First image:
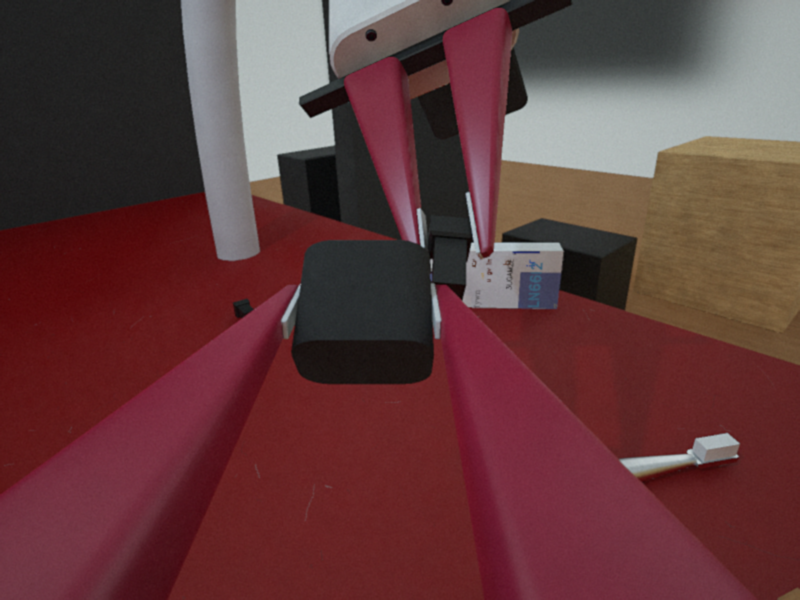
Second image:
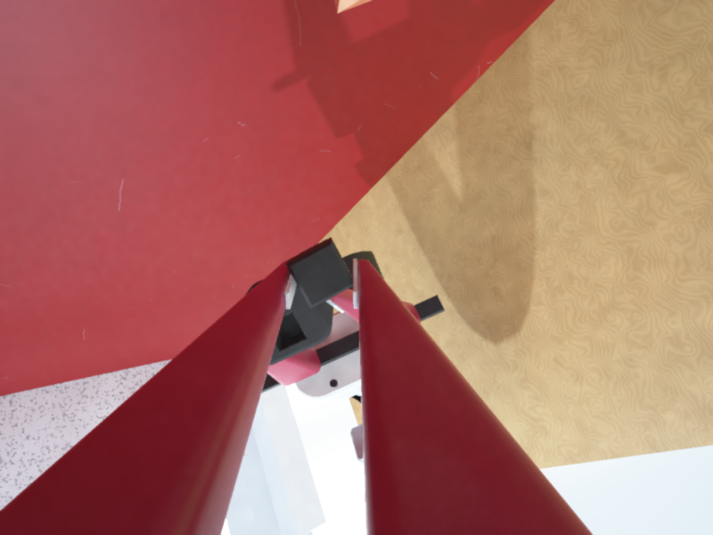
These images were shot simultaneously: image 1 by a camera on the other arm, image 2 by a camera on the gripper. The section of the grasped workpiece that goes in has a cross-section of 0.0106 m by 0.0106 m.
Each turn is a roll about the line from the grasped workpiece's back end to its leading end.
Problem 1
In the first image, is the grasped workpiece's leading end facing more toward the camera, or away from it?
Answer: toward
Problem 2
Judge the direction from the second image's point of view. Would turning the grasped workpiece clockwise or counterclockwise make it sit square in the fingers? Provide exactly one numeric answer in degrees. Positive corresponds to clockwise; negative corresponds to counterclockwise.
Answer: 27
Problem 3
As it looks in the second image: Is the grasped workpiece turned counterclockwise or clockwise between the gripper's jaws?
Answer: counterclockwise
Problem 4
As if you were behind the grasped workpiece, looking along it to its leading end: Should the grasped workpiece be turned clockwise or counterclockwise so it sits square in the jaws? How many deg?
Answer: 27° clockwise
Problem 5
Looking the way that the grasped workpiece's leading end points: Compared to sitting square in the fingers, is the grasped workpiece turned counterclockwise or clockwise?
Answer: counterclockwise
